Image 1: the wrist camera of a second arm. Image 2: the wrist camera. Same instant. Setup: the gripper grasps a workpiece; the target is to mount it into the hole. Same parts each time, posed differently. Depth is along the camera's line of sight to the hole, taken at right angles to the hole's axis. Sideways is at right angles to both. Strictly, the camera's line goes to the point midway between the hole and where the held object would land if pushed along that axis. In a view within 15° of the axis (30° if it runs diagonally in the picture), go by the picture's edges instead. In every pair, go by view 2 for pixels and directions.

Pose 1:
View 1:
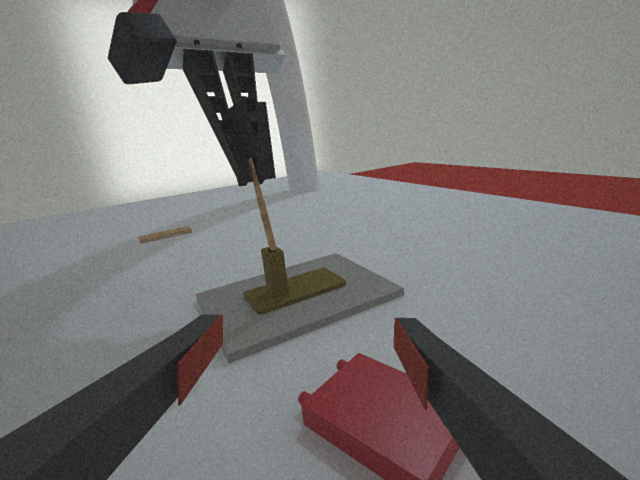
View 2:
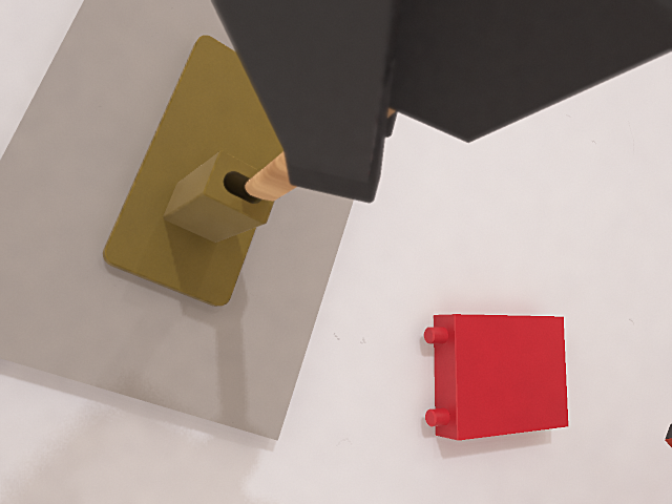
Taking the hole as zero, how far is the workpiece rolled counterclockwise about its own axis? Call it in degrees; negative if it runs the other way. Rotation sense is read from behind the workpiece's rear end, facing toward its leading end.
6

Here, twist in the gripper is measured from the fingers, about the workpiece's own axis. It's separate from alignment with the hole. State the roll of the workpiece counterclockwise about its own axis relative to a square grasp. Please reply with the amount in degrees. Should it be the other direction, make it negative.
5

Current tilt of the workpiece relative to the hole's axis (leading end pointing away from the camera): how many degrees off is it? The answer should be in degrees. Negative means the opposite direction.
8

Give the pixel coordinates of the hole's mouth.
(243, 187)

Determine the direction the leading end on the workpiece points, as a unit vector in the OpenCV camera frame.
[-0.40, 0.09, 0.91]

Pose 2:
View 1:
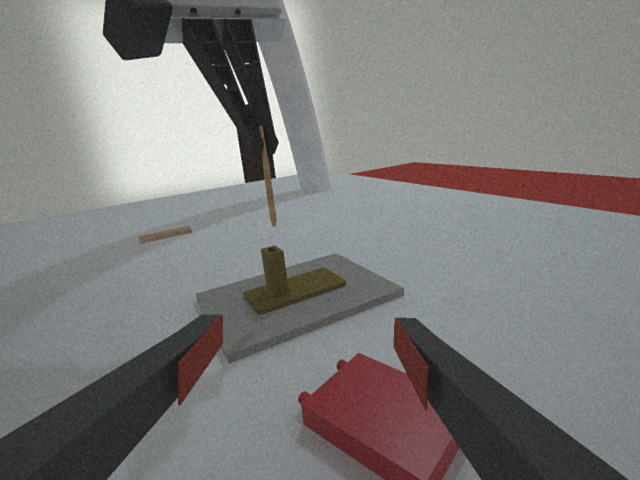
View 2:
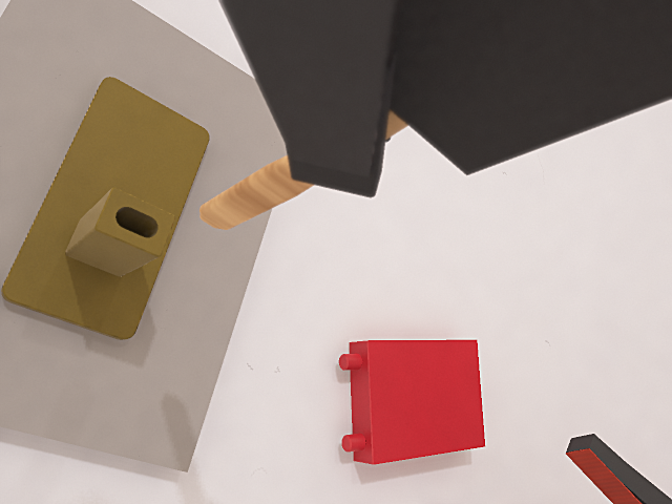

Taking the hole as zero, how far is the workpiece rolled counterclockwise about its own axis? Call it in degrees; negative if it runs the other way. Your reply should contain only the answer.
-7

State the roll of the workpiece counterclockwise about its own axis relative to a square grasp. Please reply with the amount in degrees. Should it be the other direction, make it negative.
-7

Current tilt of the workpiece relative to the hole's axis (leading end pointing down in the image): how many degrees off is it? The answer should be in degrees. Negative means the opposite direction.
0

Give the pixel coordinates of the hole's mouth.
(137, 222)

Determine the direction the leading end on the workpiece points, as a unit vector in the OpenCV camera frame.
[-0.58, 0.17, 0.80]
